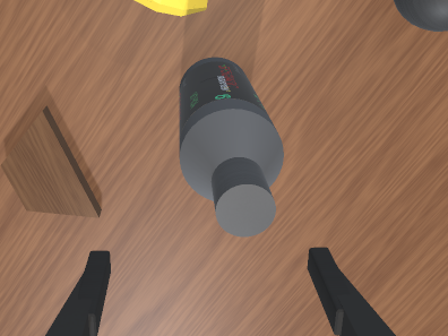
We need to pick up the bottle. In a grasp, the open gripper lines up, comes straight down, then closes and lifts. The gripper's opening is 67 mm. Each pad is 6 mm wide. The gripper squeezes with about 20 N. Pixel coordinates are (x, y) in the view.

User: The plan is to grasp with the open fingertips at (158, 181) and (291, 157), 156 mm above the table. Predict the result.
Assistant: It slips out as the fingers close.
